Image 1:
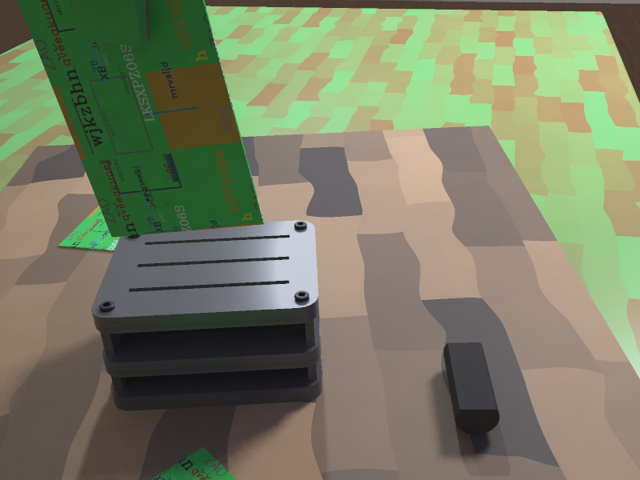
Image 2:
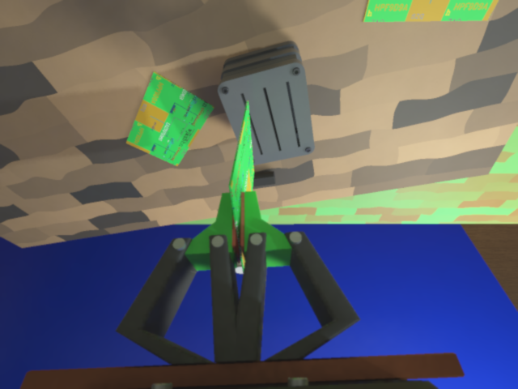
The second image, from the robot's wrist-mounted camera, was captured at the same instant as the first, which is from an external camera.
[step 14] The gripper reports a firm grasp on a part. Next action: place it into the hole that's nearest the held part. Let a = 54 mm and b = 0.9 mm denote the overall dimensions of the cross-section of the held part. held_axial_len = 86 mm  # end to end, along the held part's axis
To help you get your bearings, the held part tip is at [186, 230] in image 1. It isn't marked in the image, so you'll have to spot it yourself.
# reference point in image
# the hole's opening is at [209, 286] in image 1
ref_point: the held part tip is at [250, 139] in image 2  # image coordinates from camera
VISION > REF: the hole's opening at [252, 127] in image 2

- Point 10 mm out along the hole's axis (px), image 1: [205, 261]
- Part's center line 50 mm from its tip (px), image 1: [137, 86]
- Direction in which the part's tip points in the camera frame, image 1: [0.19, 0.84, 0.50]
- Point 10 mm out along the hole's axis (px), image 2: [252, 135]
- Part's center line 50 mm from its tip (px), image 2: [244, 184]
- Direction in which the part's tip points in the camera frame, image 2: [0.04, -0.63, 0.78]
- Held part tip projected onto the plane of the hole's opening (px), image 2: [251, 121]
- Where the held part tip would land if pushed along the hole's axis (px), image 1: [195, 286]
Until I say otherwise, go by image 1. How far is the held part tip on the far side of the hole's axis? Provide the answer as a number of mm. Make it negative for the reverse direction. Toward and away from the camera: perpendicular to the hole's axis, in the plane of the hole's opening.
1.2
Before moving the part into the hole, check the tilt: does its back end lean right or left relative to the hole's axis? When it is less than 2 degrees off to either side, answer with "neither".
Left
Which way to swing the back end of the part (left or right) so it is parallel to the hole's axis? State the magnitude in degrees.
Right, 9 degrees
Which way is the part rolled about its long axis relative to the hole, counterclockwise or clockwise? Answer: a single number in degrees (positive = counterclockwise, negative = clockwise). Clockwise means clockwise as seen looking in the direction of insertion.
-12
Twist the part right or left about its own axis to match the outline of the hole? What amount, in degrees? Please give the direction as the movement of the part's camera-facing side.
Right, 12 degrees
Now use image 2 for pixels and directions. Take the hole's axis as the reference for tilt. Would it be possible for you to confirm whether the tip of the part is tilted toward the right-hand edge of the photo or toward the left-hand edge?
It is tilted toward the right-hand edge.
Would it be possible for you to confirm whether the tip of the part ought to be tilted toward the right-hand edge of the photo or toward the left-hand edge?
It ought to be tilted toward the left-hand edge.
